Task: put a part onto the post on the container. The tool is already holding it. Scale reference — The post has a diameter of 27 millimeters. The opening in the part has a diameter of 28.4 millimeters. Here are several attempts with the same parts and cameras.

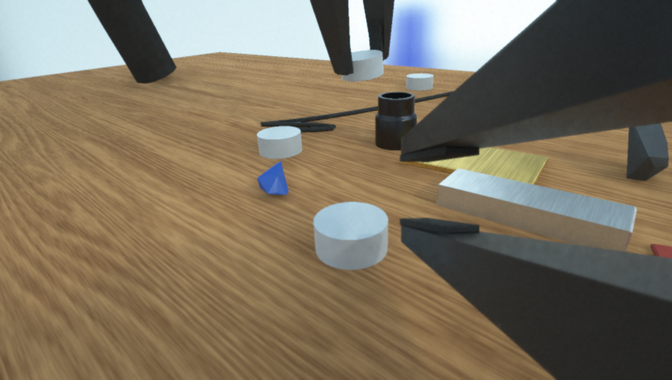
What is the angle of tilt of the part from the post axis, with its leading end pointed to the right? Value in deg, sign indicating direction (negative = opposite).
+5.1
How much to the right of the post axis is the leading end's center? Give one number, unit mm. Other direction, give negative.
-25.4
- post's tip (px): (396, 95)
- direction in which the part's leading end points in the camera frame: [0.14, 0.85, 0.51]
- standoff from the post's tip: 12.1 mm

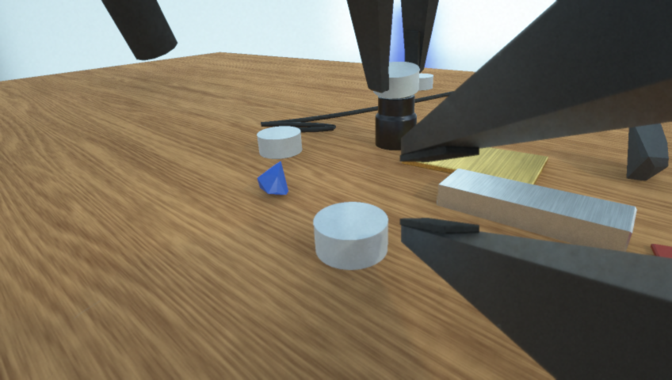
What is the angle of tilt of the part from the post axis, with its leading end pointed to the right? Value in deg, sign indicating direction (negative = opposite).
+1.4
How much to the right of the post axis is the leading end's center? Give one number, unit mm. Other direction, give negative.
-0.5
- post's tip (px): (396, 95)
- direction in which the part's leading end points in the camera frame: [0.09, 0.80, 0.59]
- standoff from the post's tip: 4.6 mm

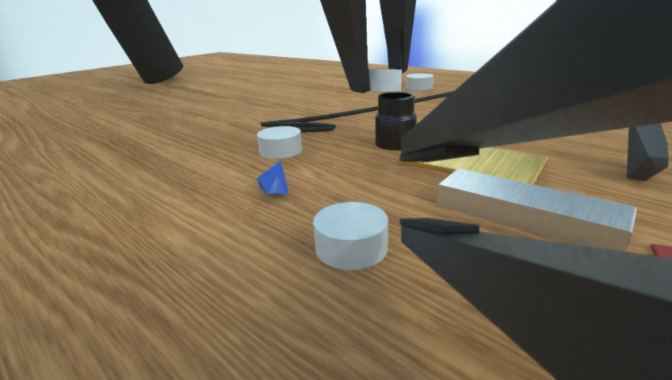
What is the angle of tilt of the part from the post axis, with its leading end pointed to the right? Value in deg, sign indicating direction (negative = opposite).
-1.6
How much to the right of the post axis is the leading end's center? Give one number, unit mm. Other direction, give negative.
-13.1
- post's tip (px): (396, 95)
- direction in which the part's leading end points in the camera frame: [0.00, 0.96, 0.27]
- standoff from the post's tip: 3.1 mm

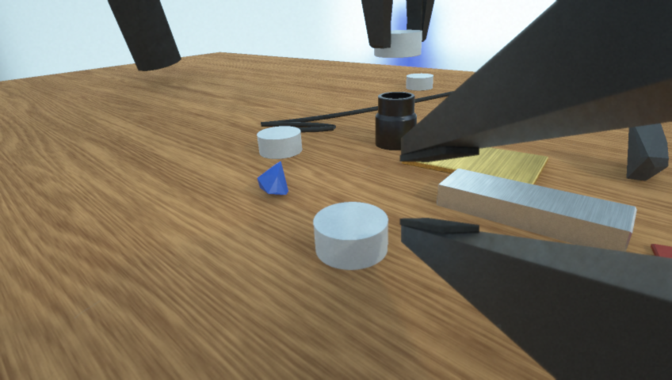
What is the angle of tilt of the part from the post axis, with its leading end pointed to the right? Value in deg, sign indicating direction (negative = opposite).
0.0
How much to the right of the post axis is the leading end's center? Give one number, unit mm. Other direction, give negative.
0.0
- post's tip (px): (396, 95)
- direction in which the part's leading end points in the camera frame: [0.05, 0.90, 0.44]
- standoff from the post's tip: 28.5 mm
